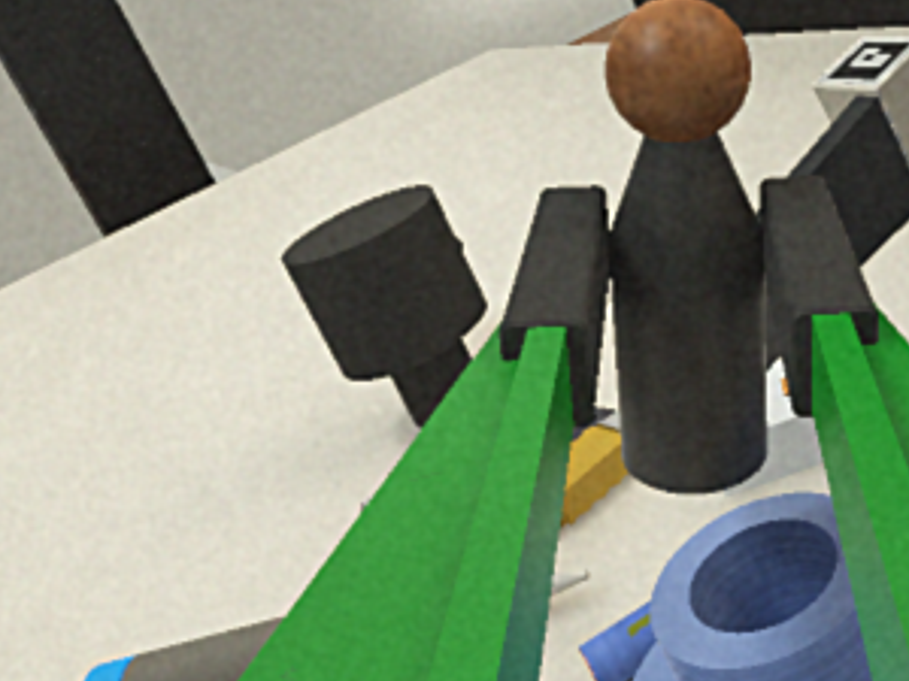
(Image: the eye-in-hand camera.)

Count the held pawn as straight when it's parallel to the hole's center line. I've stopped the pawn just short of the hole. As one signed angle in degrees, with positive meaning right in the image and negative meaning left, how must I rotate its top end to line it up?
-18°
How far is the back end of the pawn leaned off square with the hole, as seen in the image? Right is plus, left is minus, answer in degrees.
18°
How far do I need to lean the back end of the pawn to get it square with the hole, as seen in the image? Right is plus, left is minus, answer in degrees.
-18°
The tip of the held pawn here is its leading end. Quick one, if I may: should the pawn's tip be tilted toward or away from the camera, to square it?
Toward
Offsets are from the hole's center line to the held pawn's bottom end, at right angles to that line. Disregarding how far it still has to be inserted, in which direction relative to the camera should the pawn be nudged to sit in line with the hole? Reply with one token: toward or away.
toward
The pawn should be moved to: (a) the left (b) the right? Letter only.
b
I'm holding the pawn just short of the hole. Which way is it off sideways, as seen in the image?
Left.
